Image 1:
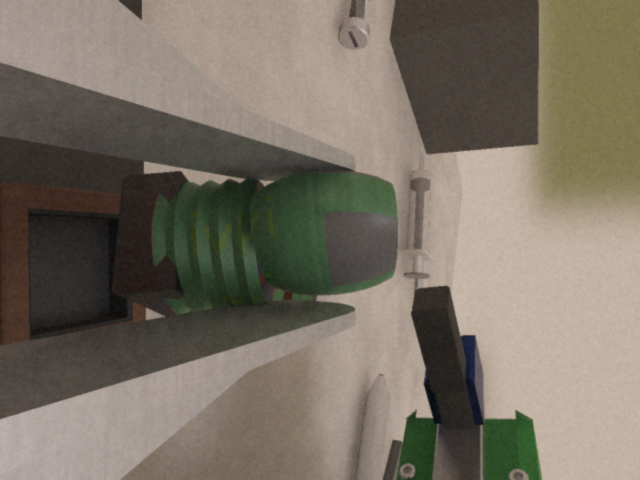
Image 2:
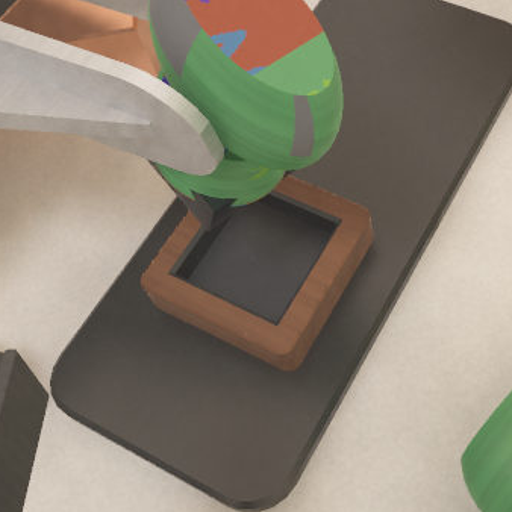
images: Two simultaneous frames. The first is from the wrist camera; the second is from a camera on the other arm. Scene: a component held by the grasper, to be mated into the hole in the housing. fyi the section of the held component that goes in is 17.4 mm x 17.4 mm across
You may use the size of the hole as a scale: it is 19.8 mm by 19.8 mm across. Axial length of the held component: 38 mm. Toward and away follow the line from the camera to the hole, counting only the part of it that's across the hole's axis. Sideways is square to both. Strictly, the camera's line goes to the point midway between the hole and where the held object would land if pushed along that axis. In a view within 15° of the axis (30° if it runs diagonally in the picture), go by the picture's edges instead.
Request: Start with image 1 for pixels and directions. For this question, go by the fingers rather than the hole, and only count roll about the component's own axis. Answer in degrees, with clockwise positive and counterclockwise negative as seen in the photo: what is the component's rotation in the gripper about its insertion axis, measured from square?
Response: +19°
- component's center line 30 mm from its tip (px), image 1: [336, 237]

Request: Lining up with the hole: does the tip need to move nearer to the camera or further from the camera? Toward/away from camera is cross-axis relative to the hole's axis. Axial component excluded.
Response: further

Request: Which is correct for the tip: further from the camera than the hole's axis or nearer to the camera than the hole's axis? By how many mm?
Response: nearer, 5.1 mm

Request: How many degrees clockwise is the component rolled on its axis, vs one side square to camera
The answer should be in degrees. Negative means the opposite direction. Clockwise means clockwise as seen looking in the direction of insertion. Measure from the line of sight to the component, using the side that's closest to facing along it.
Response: 20
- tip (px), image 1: [142, 251]
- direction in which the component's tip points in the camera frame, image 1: [-1.00, 0.07, 0.04]

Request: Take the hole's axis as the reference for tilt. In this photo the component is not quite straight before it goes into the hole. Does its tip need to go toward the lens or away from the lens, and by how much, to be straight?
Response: Away from the lens, 22°

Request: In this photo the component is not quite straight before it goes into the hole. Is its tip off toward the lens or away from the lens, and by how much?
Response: Toward the lens, 22°
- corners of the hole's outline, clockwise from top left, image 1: [32, 212], [128, 218], [130, 317], [33, 336]
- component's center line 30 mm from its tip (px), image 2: [245, 54]
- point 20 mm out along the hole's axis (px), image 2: [229, 182]

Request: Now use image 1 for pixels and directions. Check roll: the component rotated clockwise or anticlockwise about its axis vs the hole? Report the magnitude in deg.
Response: clockwise, 18 degrees
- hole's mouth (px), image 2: [256, 246]
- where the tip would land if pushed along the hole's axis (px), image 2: [242, 218]
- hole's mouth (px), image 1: [86, 270]
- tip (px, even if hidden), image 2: [216, 158]
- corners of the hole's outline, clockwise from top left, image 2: [238, 179], [337, 221], [275, 320], [173, 271]
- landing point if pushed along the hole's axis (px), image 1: [60, 252]

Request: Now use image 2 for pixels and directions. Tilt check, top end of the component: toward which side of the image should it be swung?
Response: Left

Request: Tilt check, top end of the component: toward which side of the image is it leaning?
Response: Right
